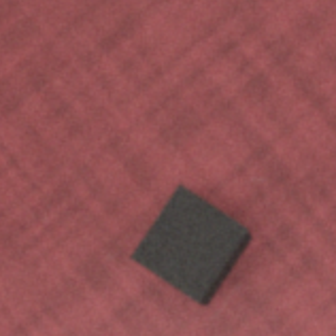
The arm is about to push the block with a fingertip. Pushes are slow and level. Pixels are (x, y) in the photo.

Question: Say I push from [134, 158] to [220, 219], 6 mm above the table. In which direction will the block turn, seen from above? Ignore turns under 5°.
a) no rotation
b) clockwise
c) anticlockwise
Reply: b
